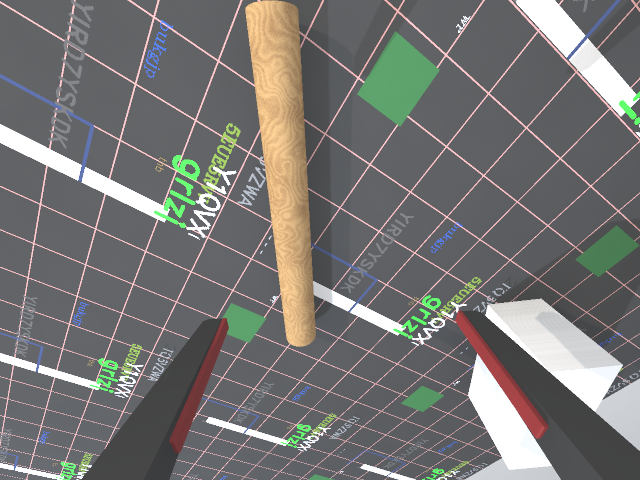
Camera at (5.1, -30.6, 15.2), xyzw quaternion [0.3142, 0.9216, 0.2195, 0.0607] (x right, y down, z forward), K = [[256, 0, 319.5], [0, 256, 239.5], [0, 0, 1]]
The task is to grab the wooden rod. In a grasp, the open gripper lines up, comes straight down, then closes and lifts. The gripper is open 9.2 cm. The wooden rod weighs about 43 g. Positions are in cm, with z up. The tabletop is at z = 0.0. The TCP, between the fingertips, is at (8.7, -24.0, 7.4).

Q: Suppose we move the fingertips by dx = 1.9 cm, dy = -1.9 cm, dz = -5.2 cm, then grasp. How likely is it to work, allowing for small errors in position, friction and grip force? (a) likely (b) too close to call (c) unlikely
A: c
